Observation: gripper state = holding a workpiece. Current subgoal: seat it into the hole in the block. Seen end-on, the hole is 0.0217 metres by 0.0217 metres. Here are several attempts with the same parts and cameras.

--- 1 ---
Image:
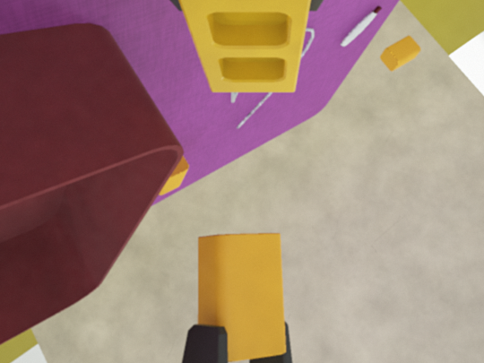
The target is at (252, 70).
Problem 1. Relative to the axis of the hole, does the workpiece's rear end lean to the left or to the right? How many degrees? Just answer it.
2° right
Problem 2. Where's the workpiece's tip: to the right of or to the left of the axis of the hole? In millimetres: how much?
4 mm left
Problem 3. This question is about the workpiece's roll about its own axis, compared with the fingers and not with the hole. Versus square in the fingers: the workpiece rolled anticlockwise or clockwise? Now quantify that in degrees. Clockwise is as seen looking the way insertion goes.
28° anticlockwise
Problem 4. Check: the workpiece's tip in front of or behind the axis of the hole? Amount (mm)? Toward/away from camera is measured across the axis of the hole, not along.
0 mm
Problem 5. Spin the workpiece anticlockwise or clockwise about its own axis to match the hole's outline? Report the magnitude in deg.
27° anticlockwise
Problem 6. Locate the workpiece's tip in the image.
(238, 234)
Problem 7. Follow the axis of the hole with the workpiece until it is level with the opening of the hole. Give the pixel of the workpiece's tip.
(241, 70)
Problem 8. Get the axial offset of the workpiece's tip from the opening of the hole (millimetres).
54

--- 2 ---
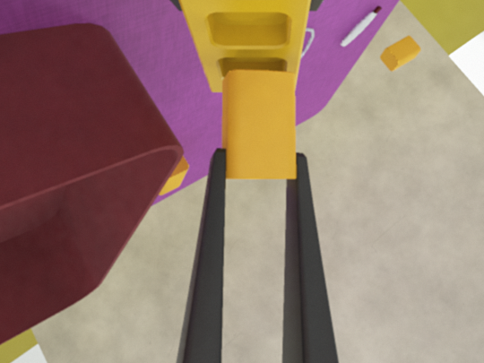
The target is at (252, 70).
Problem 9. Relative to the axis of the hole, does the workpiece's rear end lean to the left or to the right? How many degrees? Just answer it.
0°
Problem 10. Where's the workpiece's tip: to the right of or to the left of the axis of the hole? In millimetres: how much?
2 mm right
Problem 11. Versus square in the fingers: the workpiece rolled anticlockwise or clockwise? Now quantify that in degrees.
0°
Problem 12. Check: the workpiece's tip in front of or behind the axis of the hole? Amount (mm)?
6 mm in front
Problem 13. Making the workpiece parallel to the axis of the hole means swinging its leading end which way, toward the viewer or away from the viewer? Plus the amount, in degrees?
8° away
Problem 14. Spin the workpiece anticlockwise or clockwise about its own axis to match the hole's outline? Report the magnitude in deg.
13° anticlockwise
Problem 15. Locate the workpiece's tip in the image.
(257, 77)
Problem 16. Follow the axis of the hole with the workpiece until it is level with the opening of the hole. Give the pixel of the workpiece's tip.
(257, 64)
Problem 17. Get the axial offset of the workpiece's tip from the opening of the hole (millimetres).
5

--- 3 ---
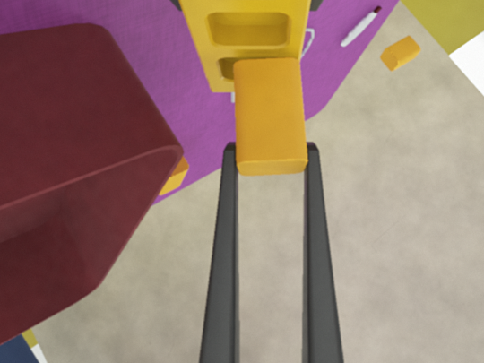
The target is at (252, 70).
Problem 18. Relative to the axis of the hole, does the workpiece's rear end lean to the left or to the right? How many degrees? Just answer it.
3° right
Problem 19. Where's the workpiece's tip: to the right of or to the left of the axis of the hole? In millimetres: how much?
5 mm right
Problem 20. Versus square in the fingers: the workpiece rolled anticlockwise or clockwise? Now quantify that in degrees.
0°
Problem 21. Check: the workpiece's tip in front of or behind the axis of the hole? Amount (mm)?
4 mm in front
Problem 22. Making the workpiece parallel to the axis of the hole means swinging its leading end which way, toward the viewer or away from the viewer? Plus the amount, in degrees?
2° toward
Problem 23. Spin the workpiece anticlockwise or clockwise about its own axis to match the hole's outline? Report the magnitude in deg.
0°
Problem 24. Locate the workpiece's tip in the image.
(266, 71)
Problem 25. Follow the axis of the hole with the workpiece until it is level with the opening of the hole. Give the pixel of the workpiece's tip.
(266, 66)
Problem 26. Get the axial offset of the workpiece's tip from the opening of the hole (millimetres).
2

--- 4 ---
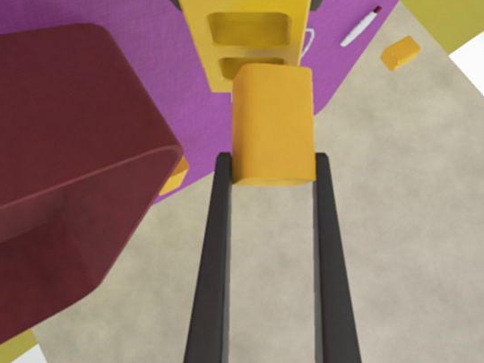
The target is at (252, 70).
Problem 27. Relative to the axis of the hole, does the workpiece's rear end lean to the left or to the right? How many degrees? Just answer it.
1° right
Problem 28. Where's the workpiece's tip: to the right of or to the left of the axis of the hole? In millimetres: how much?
6 mm right
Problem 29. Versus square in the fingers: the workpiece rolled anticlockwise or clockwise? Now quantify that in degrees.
15° clockwise
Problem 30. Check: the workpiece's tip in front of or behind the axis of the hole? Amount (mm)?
14 mm in front
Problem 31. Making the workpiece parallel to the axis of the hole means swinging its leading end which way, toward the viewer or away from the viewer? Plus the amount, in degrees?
2° away
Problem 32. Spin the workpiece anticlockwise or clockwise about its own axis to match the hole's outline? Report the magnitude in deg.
15° anticlockwise
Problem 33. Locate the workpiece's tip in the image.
(270, 75)
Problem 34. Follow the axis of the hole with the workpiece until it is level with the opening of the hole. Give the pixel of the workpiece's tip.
(270, 53)
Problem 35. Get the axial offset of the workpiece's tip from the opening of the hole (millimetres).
7

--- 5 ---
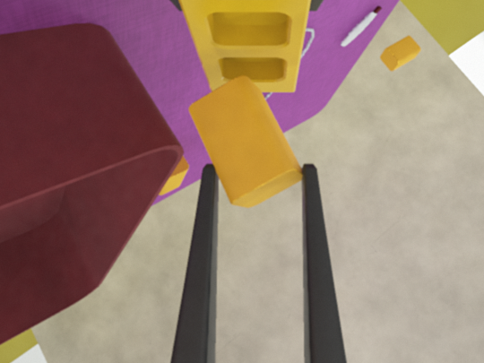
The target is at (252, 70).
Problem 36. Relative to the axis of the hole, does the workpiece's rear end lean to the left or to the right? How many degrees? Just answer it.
25° right
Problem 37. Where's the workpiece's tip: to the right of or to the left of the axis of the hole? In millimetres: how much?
9 mm left
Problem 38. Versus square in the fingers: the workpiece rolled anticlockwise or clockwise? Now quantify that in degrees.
17° anticlockwise
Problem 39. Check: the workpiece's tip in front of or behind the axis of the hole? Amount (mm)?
5 mm in front
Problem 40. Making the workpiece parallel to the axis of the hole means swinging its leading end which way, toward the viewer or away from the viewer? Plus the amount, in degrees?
8° toward
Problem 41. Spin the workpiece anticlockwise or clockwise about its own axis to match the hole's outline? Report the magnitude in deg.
16° clockwise
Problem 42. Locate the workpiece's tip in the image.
(225, 99)
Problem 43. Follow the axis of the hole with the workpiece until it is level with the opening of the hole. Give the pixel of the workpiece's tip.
(226, 64)
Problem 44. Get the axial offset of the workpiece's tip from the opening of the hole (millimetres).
12

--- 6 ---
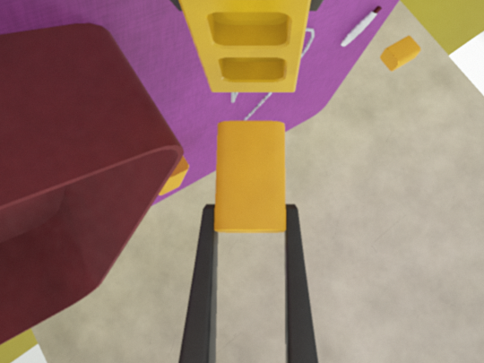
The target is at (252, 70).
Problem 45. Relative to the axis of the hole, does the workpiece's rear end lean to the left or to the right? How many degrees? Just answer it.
0°
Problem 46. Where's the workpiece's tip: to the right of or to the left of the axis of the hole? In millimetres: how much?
0 mm
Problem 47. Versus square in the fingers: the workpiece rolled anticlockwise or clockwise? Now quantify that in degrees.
0°
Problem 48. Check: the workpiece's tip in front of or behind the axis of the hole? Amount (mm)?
0 mm
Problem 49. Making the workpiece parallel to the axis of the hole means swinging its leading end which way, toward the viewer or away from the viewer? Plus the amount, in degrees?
0°
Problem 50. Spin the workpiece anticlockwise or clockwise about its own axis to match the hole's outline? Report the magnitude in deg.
0°
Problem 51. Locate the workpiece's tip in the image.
(251, 128)
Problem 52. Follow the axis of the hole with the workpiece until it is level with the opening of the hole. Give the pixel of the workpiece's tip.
(252, 70)
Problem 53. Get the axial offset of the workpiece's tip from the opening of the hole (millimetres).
20

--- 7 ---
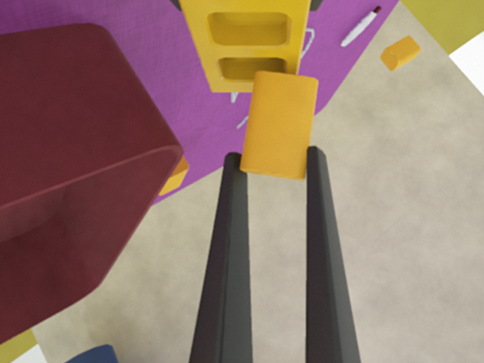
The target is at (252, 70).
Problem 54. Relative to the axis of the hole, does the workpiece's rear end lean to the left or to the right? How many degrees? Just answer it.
9° left
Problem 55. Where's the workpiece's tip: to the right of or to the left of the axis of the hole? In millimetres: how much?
12 mm right
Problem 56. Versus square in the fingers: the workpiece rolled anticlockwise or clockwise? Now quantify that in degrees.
18° clockwise
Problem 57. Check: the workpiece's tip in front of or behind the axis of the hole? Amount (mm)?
4 mm behind
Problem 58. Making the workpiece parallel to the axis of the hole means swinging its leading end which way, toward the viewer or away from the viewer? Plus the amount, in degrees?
6° away
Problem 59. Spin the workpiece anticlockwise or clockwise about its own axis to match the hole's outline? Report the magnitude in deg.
3° clockwise
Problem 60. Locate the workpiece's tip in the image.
(287, 81)
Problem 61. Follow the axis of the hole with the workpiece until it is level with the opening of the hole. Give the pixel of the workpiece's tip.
(287, 74)
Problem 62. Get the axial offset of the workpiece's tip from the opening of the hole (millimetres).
2

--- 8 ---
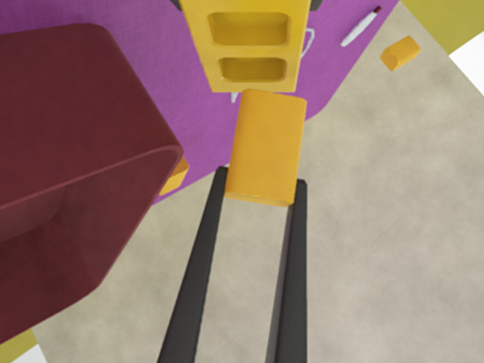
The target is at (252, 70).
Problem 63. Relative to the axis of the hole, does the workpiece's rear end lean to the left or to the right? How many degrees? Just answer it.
9° left
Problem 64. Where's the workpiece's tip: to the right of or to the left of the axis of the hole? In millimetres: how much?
7 mm right
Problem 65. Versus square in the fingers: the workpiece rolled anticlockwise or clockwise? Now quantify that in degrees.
0°
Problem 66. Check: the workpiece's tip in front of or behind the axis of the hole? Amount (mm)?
1 mm behind
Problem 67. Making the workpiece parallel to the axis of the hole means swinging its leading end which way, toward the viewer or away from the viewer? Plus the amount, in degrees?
0°
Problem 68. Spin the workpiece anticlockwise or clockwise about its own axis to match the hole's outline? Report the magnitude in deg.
5° anticlockwise
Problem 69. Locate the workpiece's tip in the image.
(272, 102)
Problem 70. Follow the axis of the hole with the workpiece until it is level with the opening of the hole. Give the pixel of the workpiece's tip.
(272, 71)
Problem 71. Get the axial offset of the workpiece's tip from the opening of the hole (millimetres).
11
